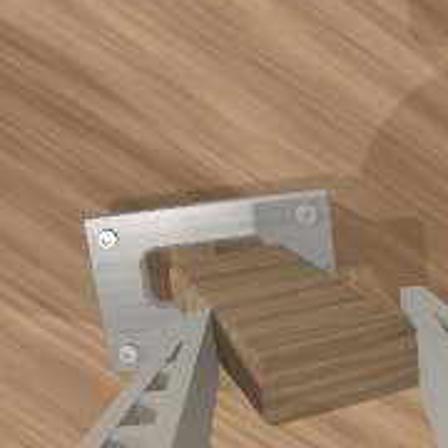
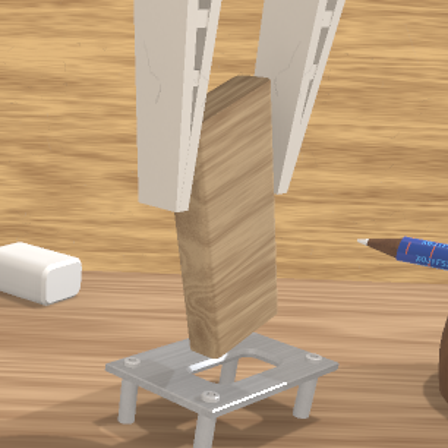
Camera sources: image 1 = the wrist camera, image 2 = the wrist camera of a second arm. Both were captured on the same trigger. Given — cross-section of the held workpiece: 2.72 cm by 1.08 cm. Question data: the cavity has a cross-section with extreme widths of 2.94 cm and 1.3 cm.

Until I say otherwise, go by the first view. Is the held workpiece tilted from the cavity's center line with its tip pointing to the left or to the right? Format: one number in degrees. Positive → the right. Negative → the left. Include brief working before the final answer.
Tip at (230, 276)
50 mm back along its center line: (313, 349)
If it were straight, that would be at (214, 363)
The difference has a component of 93.8 px to the right
At about 6.0 px/mm, that's 93.8 / 6.0 = 15.6 mm
Its tail end leans asin(15.6 / 50) = 18° that way, so its tip points to the left
Answer: -18
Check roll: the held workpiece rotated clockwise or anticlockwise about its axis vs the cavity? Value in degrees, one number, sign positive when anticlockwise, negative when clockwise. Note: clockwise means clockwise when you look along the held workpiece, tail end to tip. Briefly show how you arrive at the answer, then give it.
Across its tip, its midline runs from (171, 288) to (287, 264)
Matched to the cavity, that would run from (171, 289) to (287, 264)
So it's rolled about 1° clockwise
Answer: -1
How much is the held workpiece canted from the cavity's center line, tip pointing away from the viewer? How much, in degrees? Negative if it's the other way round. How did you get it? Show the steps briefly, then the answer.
Tip at (230, 276)
50 mm back along its center line: (313, 349)
If it were straight, that would be at (214, 363)
The difference has a component of 29.5 px toward the viewer
At about 5.58 px/mm, that's 29.5 / 5.58 = 5.3 mm
Its tail end leans asin(5.3 / 50) = 6° that way, so its tip points away from the viewer
Answer: 6
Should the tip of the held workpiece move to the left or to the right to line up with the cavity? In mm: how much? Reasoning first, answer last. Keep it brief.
Tip at (230, 276), cavity at (207, 272)
Gap along the axis ≈ 12.7 mm
Pushed straight in, it lands at (233, 261)
Its miss has a component of 23.1 px to the right
Scale that way ≈ 4.18 px/mm
Offset = 23.1 / 4.18 = 5.5 mm
Answer: left, 5.5 mm
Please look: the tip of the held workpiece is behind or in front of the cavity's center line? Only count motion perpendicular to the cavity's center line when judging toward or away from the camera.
in front
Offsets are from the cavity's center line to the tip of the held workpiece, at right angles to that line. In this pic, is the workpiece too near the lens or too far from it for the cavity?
Too near
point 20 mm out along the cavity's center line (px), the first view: (199, 298)
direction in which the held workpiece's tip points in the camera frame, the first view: [-0.31, -0.21, 0.93]
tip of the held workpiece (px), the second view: (234, 330)
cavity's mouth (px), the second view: (236, 365)
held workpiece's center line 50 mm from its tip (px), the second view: (221, 154)
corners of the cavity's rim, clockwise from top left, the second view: (186, 369), (249, 348), (284, 361), (221, 384)
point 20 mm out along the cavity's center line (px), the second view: (248, 298)
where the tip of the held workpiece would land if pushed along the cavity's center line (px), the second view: (226, 372)
